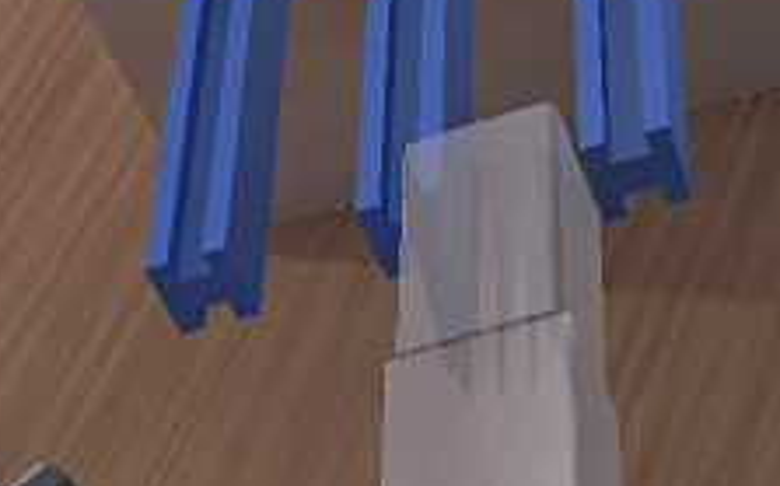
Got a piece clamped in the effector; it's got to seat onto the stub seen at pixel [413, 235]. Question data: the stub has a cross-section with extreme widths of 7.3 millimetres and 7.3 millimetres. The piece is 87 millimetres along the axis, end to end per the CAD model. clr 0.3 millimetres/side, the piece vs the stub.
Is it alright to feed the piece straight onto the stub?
Not yet. Move the piece 7.2 mm to the left and 6.0 mm further from the camera. Then slide it straight on.

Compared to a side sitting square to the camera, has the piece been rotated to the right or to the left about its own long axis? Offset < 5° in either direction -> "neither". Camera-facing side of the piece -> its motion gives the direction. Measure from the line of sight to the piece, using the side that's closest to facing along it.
Left
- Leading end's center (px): (503, 184)
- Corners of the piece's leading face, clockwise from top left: (401, 143), (553, 97), (602, 223), (457, 264)
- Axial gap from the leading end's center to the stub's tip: 1.0 mm
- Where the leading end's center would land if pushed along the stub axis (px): (503, 176)
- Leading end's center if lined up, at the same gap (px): (412, 243)
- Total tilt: 0°
